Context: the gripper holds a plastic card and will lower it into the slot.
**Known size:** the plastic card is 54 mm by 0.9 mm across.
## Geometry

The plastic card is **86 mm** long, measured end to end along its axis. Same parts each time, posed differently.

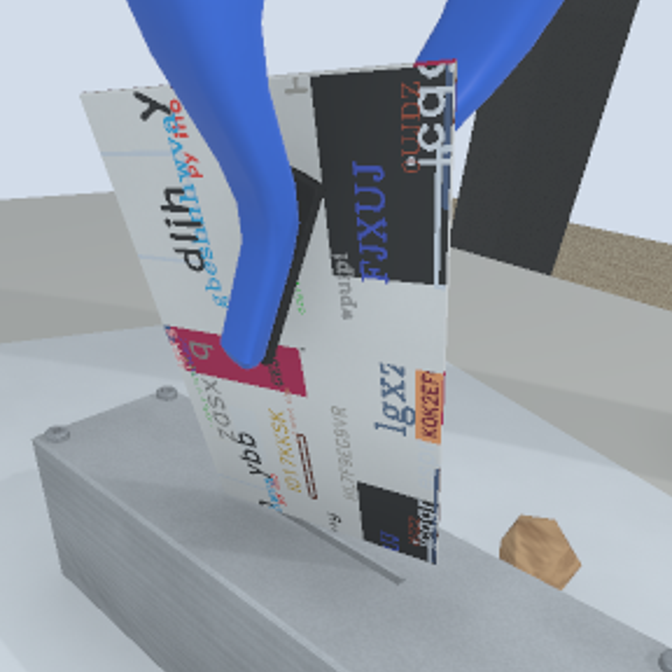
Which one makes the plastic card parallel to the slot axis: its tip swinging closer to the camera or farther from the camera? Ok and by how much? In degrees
14.0 degrees closer
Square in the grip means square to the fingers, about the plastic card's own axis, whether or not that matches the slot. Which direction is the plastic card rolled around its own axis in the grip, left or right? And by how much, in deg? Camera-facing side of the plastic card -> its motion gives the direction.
11.6 degrees right

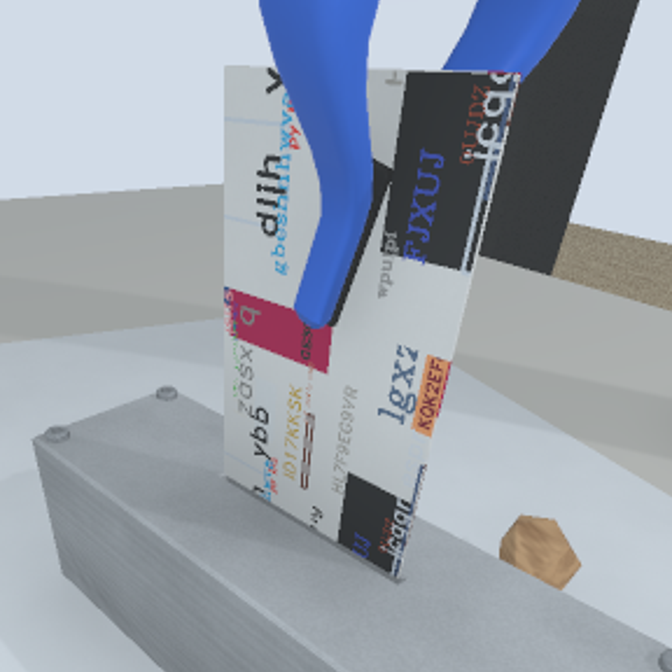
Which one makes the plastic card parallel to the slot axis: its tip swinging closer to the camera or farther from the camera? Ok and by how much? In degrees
0.0 degrees
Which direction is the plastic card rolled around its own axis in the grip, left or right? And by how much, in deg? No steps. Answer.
0.0 degrees

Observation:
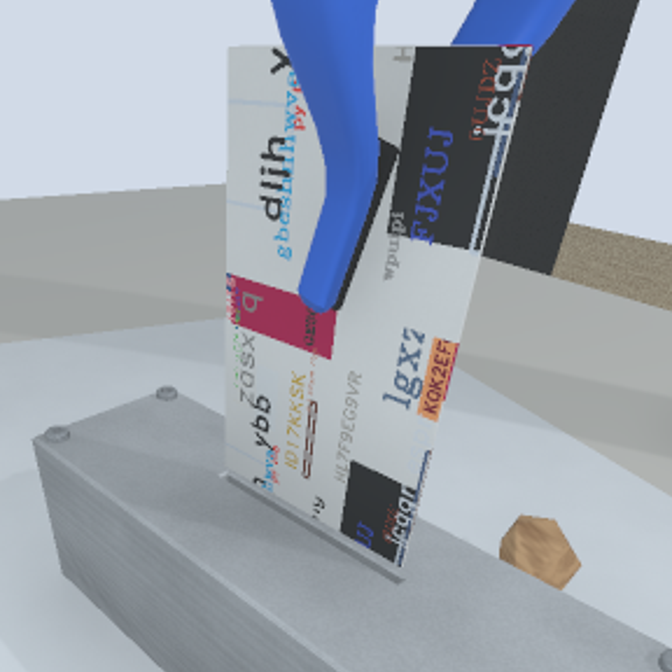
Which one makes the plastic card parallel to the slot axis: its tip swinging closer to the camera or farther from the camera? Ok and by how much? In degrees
0.5 degrees farther
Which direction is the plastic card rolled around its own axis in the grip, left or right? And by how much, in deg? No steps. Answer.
0.6 degrees right

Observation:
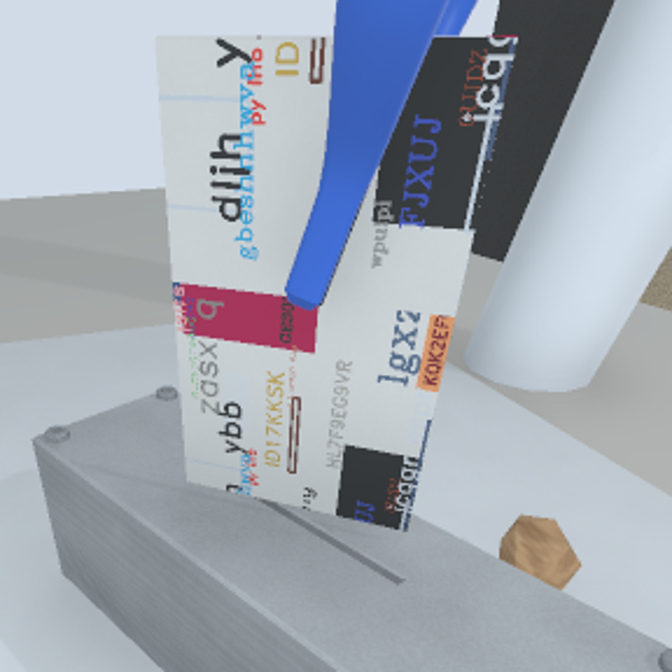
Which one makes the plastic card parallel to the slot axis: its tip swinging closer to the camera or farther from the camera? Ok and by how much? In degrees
1.3 degrees closer
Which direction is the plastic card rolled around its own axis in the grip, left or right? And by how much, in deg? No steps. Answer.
2.3 degrees left

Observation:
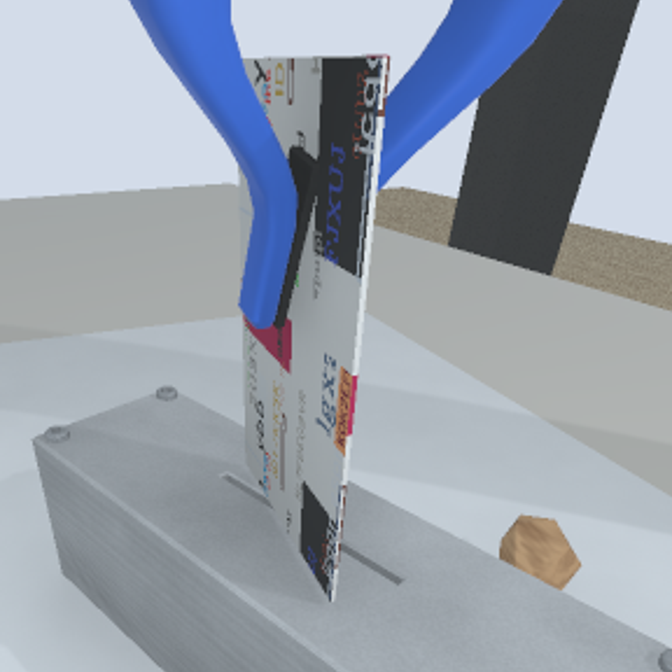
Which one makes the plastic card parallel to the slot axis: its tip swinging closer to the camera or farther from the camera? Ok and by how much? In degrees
0.9 degrees closer
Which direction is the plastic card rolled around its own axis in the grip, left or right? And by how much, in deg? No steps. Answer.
11.6 degrees left

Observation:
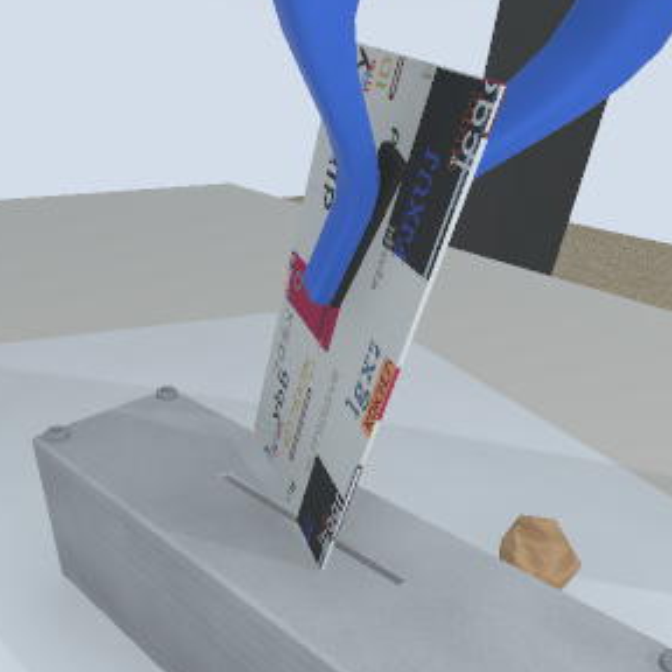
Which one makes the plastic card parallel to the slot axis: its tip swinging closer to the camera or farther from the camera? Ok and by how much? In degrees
2.8 degrees closer
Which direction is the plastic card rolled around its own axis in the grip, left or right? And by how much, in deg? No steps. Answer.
6.5 degrees left

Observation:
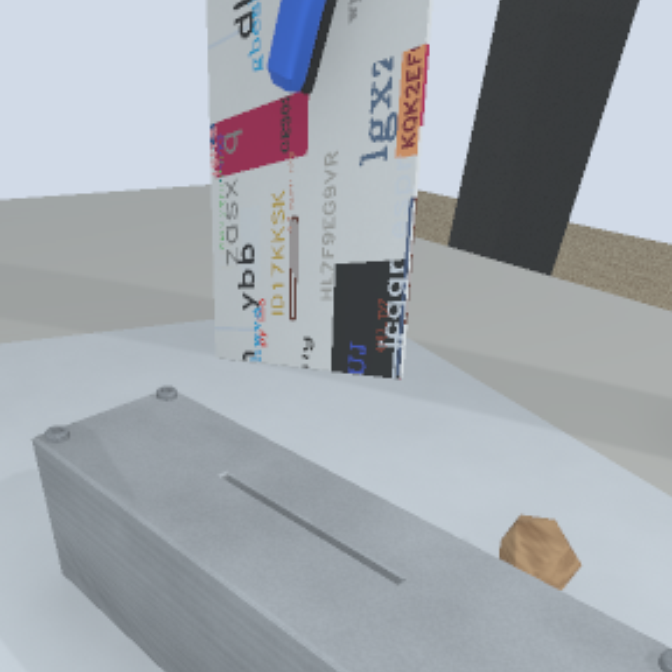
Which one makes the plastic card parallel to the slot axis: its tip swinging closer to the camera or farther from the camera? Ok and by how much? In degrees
16.8 degrees farther
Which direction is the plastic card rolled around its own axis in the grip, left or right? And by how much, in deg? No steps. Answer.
0.1 degrees left
